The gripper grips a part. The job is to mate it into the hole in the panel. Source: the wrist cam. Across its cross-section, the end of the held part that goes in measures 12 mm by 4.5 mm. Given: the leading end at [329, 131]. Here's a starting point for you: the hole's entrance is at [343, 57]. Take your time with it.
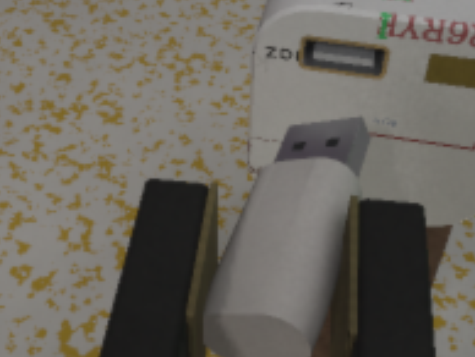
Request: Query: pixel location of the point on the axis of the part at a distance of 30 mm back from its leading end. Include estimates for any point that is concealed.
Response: [274, 281]

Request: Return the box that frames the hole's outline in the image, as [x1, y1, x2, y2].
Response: [302, 38, 386, 76]

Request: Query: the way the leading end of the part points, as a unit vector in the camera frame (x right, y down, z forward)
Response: [0.32, -0.68, 0.66]

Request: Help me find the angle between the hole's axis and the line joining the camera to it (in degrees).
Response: 35.9 degrees

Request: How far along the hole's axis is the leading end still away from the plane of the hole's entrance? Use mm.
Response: 12.6 mm

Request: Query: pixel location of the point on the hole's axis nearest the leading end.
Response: [334, 108]

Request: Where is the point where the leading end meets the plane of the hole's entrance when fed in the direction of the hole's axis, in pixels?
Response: [338, 80]

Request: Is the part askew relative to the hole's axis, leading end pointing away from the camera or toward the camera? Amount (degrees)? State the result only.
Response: 0.0 degrees

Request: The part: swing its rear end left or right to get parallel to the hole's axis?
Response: Right

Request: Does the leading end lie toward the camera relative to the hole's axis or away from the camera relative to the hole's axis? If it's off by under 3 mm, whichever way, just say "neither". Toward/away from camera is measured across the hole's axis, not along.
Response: Away

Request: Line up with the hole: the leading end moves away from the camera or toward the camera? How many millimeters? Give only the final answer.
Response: Toward, 4.6 mm

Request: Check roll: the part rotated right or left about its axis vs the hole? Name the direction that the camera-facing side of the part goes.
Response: Left

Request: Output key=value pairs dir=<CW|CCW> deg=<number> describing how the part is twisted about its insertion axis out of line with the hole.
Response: dir=CCW deg=24.8

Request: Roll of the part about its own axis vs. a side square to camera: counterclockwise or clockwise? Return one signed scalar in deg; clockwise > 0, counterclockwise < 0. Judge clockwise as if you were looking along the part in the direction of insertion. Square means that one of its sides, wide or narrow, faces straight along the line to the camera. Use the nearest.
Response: -33.8

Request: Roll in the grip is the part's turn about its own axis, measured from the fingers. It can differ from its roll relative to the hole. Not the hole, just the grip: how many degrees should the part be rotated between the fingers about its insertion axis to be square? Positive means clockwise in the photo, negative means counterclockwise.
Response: 24.8°
